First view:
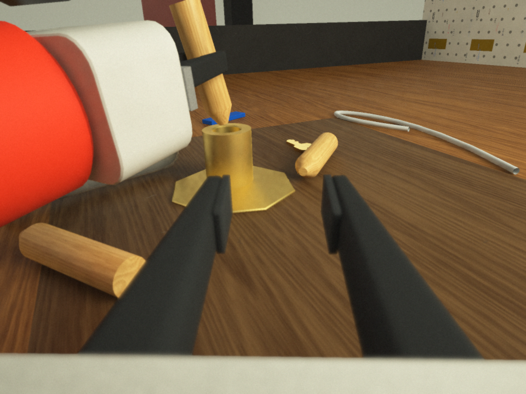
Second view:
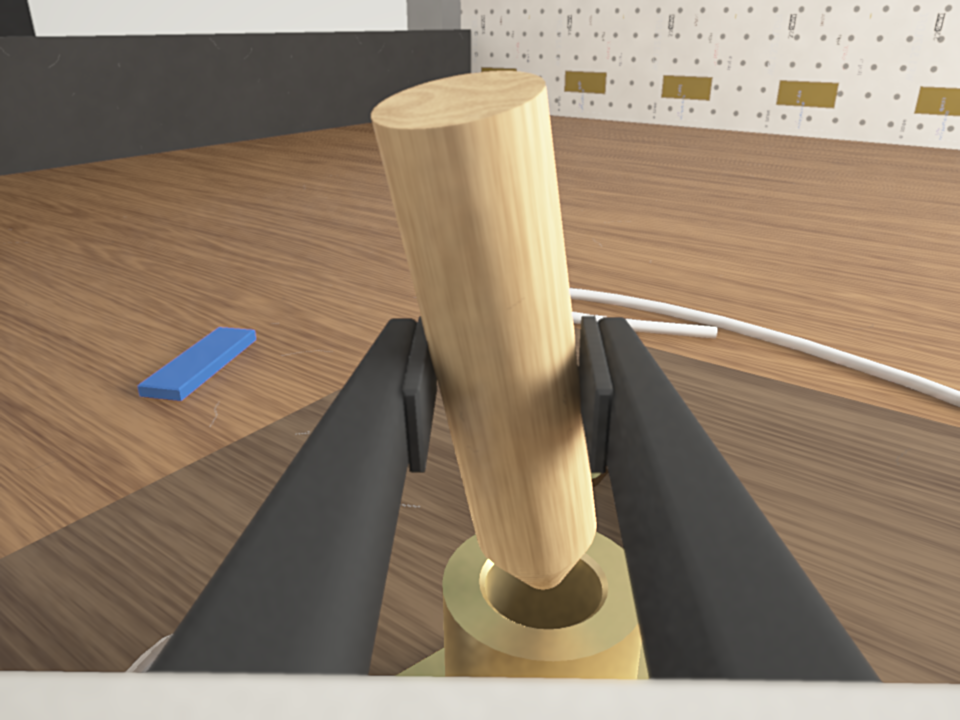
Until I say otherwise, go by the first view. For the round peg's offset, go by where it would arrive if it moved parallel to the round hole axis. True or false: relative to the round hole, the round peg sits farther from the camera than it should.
False
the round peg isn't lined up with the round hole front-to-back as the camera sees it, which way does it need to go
back, away from the camera
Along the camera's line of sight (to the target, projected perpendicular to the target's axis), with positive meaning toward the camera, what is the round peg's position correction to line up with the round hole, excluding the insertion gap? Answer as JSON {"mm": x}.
{"mm": -2}
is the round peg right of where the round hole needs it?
no
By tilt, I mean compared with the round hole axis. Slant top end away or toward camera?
away
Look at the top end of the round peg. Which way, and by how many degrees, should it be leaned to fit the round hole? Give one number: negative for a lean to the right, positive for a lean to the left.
-13°
